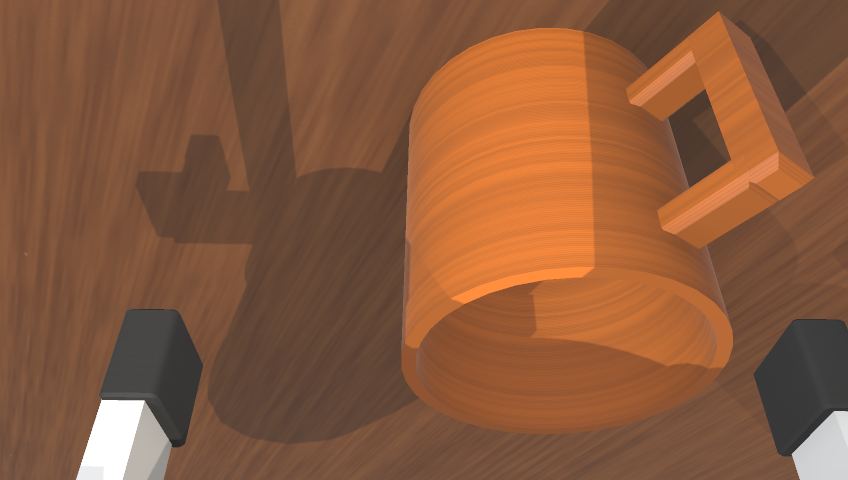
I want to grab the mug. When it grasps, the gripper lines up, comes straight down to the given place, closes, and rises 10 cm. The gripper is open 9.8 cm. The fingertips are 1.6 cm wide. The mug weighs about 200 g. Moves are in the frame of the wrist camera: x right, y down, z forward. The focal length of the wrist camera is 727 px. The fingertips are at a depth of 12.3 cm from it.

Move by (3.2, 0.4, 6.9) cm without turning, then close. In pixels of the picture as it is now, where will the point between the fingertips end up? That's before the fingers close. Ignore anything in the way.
(579, 321)

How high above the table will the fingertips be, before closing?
6.2 cm

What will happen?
It's held firmly, and lifts cleanly.

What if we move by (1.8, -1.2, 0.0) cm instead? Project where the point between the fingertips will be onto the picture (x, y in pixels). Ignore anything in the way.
(587, 275)

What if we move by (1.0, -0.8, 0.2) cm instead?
(540, 294)
